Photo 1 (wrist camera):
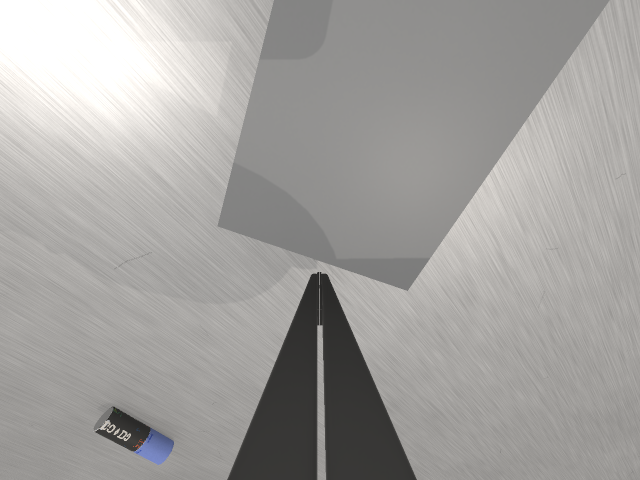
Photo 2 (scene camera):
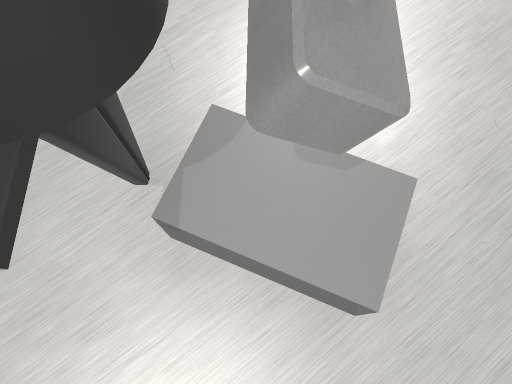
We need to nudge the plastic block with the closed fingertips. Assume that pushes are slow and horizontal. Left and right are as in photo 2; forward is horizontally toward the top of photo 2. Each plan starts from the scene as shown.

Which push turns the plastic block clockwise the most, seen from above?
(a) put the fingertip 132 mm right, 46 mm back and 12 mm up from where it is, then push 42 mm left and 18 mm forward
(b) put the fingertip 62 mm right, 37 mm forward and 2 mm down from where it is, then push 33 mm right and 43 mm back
(b)

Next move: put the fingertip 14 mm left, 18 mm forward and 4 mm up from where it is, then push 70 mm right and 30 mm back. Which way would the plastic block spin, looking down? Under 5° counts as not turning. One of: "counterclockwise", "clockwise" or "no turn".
no turn

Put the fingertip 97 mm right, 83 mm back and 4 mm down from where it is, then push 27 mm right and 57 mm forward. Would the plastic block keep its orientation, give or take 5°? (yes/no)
no

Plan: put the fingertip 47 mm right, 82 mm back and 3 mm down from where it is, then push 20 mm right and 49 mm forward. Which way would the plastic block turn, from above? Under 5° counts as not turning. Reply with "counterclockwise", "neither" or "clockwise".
neither

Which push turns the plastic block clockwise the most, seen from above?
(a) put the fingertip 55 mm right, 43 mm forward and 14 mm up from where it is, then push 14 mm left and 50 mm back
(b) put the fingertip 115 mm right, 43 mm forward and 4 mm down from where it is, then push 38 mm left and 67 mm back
(b)

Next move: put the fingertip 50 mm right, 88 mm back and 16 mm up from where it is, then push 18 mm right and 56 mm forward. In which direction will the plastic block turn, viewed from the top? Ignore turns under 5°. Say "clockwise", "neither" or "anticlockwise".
neither

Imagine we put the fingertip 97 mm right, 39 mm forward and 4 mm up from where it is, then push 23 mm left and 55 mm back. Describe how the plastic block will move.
It slides along with almost no turn.

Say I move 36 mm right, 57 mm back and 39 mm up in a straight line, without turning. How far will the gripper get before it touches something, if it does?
About 26 mm

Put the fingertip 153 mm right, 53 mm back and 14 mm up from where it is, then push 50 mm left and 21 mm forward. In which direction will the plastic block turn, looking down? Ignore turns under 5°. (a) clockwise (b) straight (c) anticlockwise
b

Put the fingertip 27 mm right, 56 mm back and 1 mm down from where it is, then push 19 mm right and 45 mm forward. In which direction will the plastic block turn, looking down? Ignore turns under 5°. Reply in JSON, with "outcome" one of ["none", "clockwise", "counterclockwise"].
{"outcome": "clockwise"}
